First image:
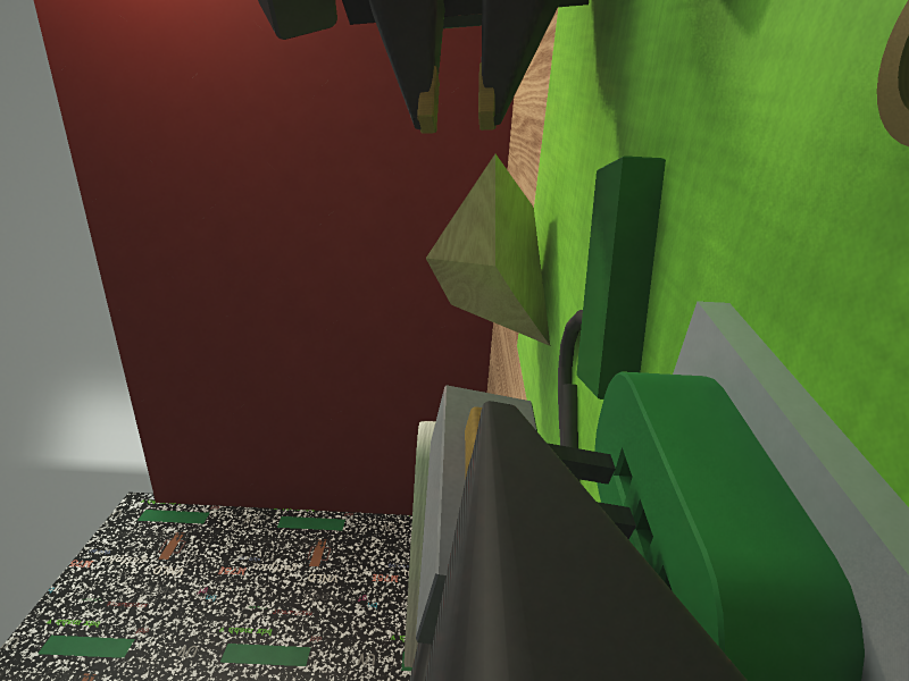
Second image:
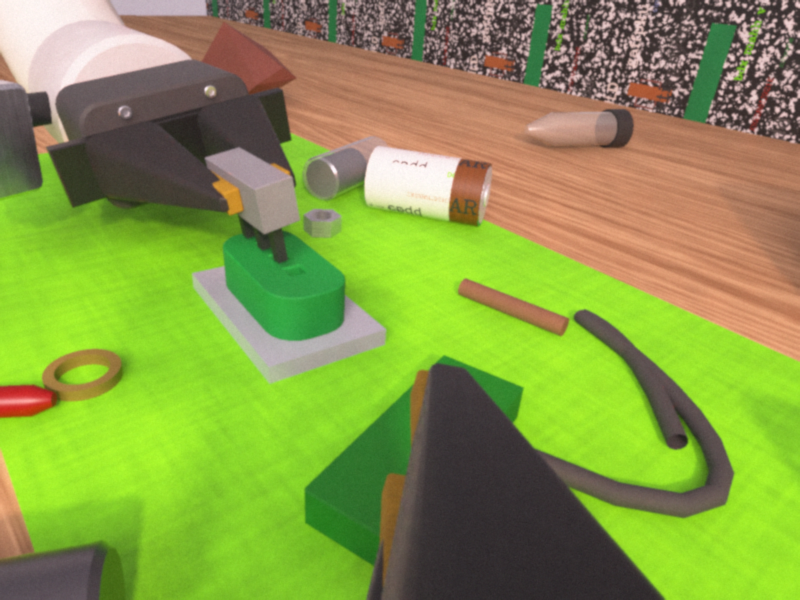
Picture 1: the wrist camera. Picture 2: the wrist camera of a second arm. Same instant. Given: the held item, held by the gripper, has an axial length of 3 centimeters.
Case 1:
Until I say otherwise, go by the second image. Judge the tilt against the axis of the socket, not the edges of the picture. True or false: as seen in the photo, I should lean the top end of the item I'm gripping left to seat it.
False
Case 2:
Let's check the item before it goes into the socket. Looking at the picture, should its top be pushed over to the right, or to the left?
Right
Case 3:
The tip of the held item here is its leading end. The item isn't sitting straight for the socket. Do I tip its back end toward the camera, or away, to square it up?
Away
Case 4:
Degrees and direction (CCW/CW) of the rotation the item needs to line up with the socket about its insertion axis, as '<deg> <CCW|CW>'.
3 CW
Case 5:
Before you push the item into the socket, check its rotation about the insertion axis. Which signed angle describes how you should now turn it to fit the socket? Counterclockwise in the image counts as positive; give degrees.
-3°
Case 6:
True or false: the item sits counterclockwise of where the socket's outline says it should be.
True.
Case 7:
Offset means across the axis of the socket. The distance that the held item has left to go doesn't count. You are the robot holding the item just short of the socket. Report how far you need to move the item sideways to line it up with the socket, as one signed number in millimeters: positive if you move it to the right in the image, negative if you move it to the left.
+5.4 mm
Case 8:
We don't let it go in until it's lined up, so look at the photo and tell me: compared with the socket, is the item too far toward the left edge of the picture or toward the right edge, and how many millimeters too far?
Toward the left edge, 5.4 mm
